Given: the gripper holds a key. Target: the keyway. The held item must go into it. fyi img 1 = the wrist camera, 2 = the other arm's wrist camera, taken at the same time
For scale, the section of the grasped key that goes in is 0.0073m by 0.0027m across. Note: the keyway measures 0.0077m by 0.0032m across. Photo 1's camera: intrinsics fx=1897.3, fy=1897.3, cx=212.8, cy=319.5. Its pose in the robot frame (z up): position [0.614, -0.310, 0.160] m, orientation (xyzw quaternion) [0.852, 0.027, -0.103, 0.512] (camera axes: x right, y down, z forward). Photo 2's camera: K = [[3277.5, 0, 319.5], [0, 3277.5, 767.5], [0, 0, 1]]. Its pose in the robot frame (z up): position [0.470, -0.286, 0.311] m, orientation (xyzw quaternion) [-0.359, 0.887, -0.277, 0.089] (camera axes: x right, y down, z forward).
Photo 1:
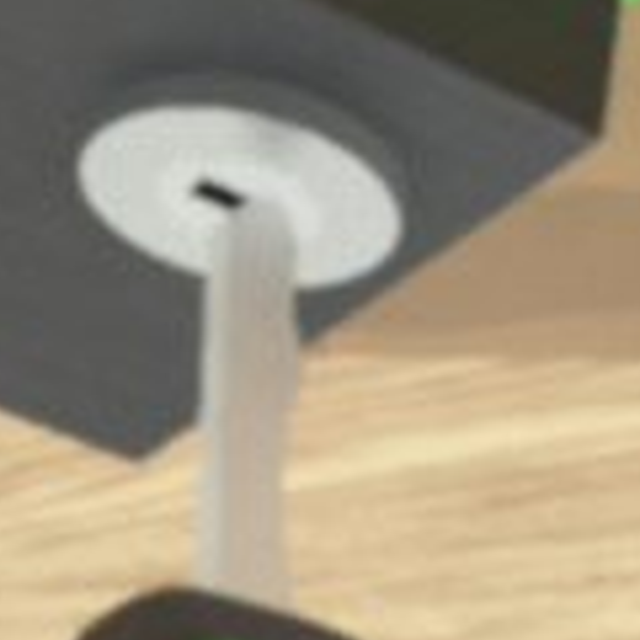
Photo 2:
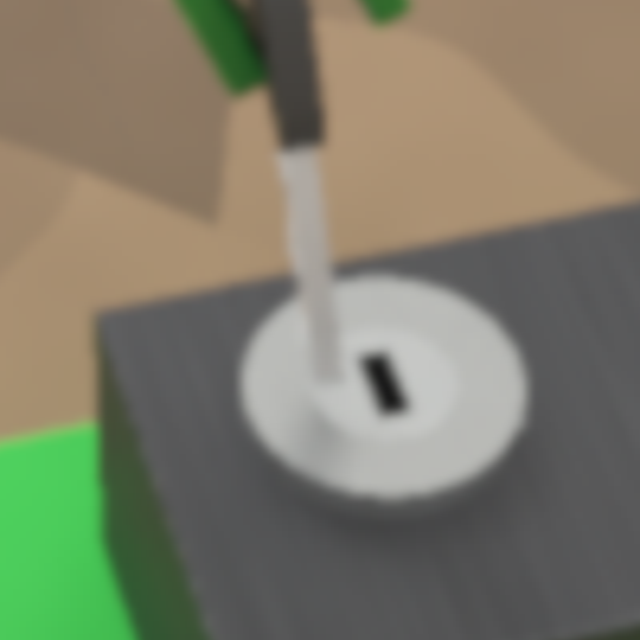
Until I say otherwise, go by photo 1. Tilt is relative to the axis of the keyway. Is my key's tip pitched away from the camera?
Yes.
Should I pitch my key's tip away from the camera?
No.
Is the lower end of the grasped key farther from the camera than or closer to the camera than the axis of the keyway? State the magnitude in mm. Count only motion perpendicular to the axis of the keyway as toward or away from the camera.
5.4 mm closer
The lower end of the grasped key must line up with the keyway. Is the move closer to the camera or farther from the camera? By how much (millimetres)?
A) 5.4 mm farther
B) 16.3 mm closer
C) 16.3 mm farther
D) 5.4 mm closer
A
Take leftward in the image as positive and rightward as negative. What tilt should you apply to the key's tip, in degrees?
-9°
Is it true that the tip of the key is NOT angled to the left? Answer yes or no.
no
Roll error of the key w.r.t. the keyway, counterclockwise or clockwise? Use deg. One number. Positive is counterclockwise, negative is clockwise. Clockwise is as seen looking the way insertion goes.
-8
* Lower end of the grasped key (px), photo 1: (259, 205)
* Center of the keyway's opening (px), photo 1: (238, 203)
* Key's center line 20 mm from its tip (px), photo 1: (253, 443)
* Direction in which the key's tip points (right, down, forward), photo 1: [0.04, -0.87, 0.49]
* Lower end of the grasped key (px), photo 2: (327, 377)
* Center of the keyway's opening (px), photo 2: (384, 384)
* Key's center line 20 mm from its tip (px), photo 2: (303, 207)
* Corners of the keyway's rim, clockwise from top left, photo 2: (354, 356), (387, 349), (414, 412), (380, 419)
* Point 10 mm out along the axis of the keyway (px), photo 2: (390, 310)
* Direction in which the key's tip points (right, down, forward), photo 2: [0.10, 0.63, 0.77]
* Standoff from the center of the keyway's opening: 3.0 mm
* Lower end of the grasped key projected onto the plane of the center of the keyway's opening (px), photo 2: (325, 399)
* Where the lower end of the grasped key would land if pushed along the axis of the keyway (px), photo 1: (267, 172)
